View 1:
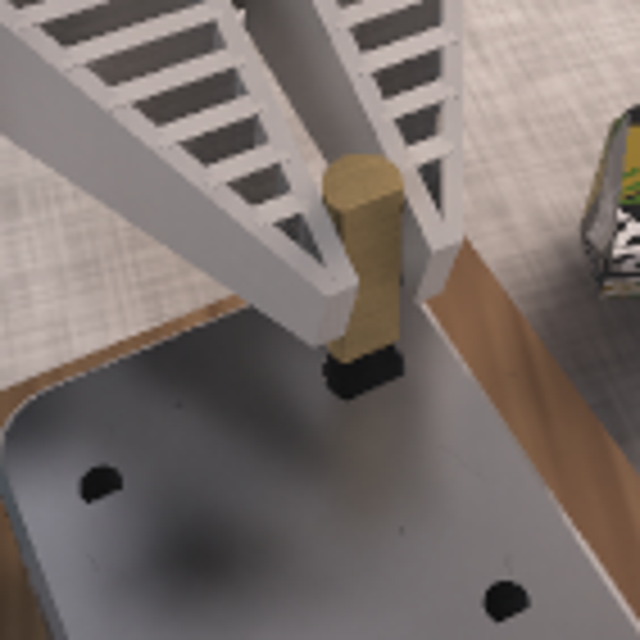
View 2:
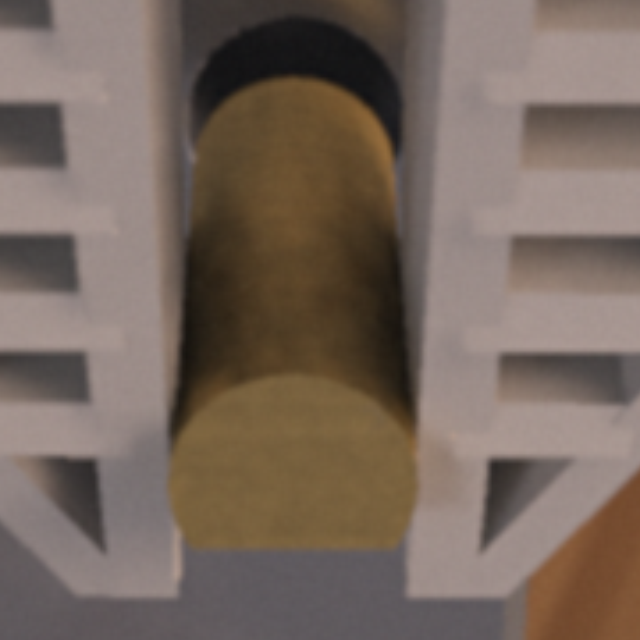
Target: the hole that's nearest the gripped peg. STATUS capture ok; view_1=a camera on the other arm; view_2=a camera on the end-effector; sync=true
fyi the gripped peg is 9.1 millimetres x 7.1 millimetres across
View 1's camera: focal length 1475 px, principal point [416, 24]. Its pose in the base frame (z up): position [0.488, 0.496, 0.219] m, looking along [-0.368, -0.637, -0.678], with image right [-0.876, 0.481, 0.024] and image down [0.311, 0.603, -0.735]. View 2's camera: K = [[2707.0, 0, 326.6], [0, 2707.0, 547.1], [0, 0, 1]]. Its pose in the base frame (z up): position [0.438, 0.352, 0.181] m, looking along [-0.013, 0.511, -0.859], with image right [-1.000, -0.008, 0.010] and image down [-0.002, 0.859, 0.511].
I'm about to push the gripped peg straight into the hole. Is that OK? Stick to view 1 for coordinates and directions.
Yes. It's lined up and straight, so push it straight in.
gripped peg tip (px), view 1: [362, 336]
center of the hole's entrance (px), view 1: [363, 368]
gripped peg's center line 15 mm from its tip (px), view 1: [362, 260]
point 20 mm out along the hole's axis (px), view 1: [363, 269]
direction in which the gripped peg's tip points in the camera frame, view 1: [-0.03, 0.73, 0.68]
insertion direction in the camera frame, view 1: [-0.02, 0.73, 0.68]
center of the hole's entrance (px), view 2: [295, 122]
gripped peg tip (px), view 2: [293, 173]
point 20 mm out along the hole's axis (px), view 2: [295, 306]
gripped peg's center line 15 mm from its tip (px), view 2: [293, 321]
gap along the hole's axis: 6.7 mm
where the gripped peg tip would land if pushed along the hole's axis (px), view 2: [293, 118]
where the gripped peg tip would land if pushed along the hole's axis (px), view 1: [362, 367]
